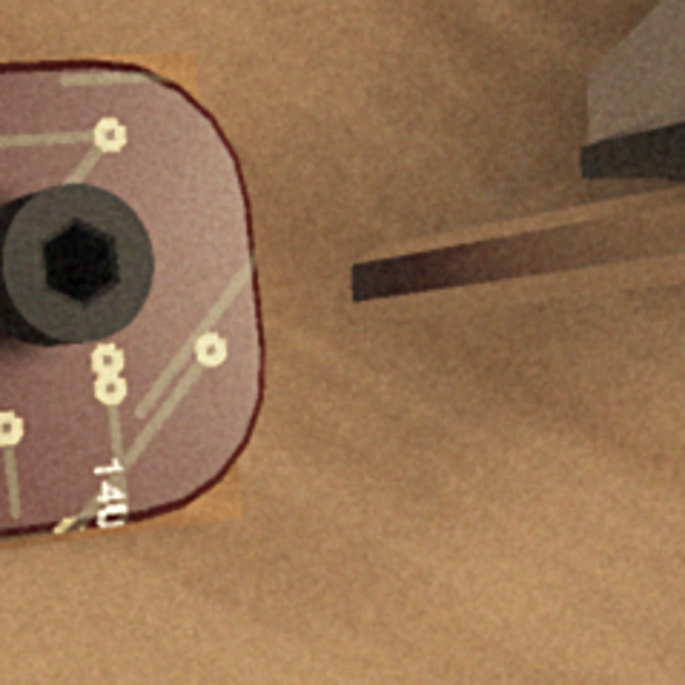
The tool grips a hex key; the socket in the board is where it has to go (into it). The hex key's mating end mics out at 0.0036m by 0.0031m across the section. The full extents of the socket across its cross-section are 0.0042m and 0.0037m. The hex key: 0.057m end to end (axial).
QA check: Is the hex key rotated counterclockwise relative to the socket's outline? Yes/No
No

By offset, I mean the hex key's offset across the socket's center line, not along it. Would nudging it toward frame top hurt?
No

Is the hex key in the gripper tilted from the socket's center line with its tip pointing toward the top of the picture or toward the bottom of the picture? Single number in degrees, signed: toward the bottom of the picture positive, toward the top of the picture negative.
1

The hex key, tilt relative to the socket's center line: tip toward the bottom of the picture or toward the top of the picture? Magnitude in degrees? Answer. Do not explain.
down, 1°

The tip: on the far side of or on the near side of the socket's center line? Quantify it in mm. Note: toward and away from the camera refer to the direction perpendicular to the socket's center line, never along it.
far side, 8 mm

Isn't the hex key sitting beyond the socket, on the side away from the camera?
Yes

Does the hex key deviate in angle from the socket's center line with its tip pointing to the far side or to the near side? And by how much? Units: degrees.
far side, 1°
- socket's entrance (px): (79, 263)
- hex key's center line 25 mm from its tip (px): (649, 239)
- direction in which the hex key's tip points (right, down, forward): [-0.42, 0.00, 0.91]
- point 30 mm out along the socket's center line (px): (310, 217)
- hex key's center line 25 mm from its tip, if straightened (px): (659, 247)
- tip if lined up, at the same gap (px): (213, 236)
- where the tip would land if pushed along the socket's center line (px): (228, 303)
